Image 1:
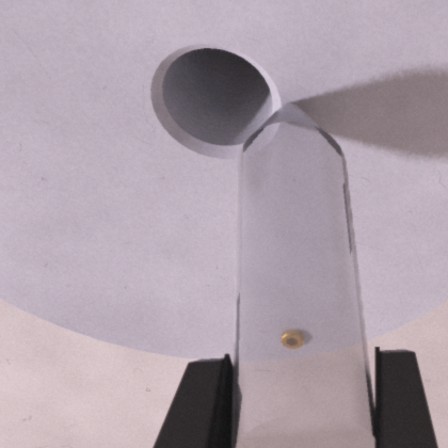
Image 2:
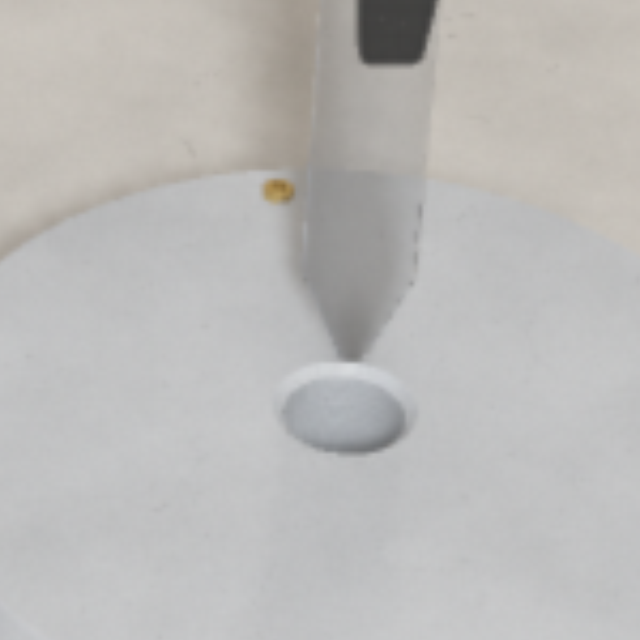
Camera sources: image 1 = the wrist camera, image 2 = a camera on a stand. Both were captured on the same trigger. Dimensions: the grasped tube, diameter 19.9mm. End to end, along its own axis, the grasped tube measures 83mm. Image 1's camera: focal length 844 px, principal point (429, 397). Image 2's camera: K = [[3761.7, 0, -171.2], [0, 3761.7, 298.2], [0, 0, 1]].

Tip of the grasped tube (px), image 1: (289, 114)
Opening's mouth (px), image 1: (217, 104)
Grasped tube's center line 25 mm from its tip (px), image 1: (293, 193)
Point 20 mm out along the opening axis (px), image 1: (204, 166)
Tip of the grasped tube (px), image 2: (351, 354)
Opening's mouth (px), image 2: (344, 407)
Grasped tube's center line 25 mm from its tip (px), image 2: (361, 234)
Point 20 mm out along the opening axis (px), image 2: (353, 316)
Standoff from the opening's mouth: 0 mm
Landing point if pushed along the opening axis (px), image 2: (351, 356)
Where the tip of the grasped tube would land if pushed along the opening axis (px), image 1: (290, 113)
